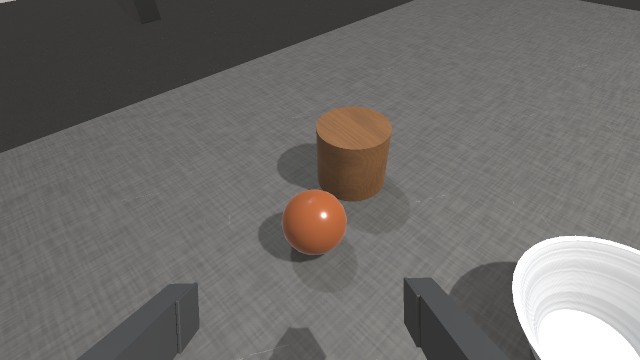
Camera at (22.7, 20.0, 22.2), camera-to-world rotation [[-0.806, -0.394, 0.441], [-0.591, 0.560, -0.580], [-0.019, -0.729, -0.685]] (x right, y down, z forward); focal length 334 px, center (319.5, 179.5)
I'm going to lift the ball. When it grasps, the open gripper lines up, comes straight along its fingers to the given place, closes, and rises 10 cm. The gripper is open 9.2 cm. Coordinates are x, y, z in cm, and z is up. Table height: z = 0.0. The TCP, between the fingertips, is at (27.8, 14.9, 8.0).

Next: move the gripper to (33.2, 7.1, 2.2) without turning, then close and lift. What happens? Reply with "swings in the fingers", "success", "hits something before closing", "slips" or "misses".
success

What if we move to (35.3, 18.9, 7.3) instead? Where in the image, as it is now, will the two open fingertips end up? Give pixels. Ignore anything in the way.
(39, 290) and (226, 285)

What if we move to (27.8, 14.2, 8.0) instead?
(211, 292) and (410, 288)

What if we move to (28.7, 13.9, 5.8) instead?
(214, 301) and (390, 297)

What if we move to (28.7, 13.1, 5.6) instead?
(226, 290) and (396, 286)
